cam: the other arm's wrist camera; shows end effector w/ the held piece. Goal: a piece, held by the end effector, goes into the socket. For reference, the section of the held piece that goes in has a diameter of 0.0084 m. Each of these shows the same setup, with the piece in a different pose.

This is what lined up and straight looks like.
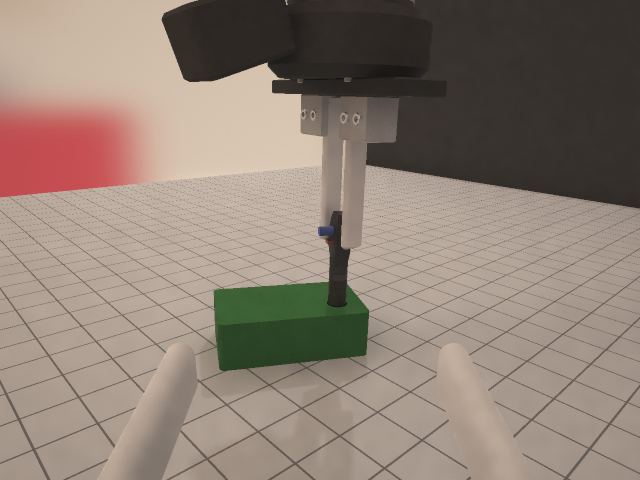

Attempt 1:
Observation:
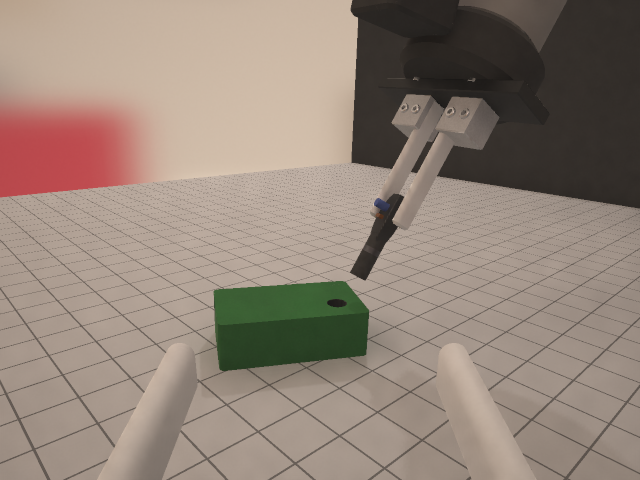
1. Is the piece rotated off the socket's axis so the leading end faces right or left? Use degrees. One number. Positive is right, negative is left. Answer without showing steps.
-25
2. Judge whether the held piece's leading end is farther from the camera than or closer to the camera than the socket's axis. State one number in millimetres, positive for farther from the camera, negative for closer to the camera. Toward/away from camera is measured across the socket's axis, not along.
7.0
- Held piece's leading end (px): (357, 276)
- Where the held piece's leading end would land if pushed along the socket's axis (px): (356, 298)
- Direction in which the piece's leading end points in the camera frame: [-0.47, 0.88, 0.00]

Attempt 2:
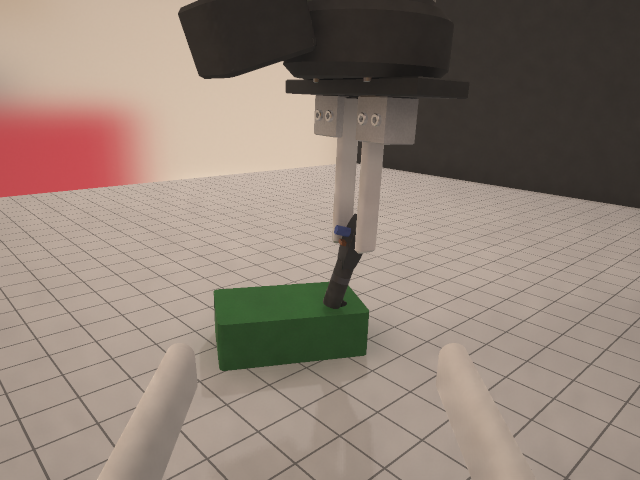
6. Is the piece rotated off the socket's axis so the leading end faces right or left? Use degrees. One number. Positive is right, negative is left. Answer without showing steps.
-16
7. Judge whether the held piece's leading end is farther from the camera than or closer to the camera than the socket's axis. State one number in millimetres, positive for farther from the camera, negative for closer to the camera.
-4.9
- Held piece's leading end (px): (331, 304)
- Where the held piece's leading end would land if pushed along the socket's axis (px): (331, 307)
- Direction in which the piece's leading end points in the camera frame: [-0.30, 0.91, 0.28]

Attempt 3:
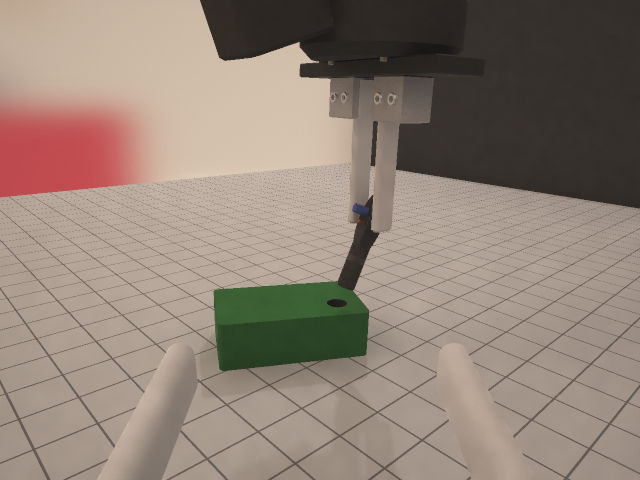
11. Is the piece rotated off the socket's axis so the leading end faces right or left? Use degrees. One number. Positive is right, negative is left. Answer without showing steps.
-18
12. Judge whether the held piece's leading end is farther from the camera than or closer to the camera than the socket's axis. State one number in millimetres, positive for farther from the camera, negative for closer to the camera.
-3.9
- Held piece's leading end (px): (345, 287)
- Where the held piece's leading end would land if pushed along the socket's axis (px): (344, 306)
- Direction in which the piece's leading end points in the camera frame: [-0.35, 0.93, 0.10]

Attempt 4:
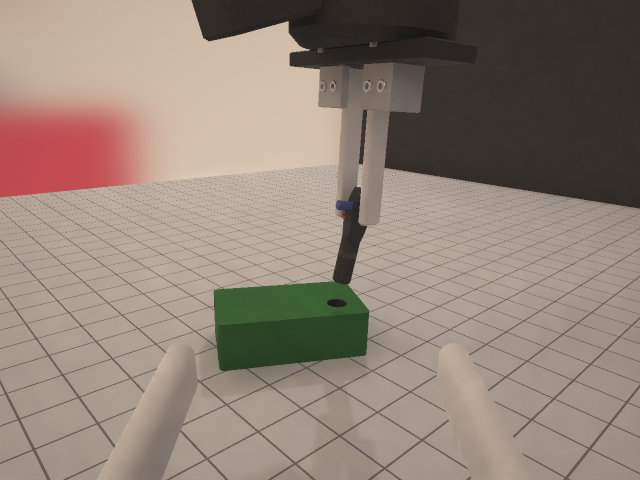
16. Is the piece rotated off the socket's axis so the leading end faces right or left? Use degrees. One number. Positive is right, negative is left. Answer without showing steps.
-10
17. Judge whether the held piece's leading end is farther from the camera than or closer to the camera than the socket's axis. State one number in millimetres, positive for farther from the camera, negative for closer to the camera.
-2.2
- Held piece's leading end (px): (341, 280)
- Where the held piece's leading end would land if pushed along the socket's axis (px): (340, 305)
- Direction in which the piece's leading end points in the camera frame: [-0.20, 0.92, 0.33]

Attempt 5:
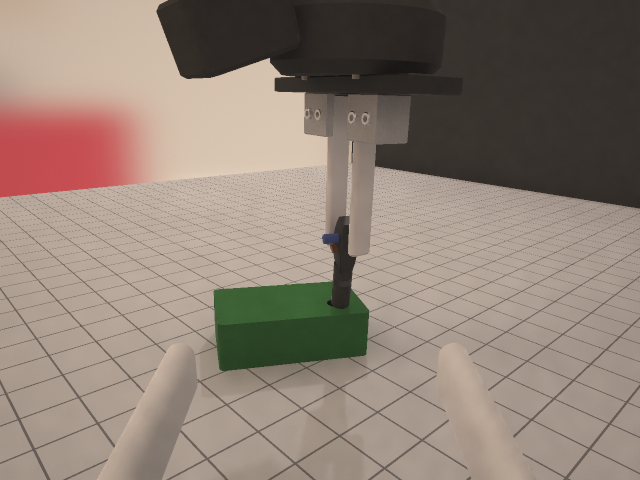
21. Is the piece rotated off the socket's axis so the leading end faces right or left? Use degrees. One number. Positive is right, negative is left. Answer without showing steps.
-1
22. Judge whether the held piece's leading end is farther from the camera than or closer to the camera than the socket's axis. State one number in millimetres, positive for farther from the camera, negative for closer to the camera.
-4.1
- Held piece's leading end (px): (340, 303)
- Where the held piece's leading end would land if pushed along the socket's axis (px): (340, 306)
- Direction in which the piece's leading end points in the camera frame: [-0.04, 0.86, 0.51]

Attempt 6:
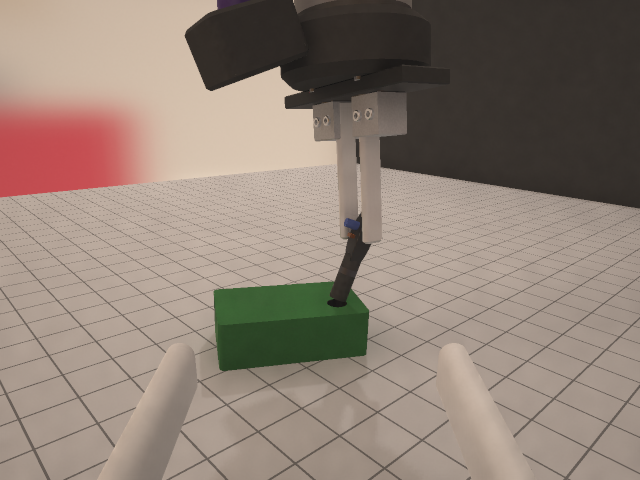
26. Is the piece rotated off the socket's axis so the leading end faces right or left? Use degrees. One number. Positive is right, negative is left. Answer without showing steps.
-18
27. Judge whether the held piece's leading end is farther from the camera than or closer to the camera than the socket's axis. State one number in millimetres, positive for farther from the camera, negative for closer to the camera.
1.7
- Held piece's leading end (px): (337, 298)
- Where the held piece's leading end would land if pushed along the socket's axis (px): (337, 301)
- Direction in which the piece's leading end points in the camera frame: [-0.35, 0.93, 0.11]
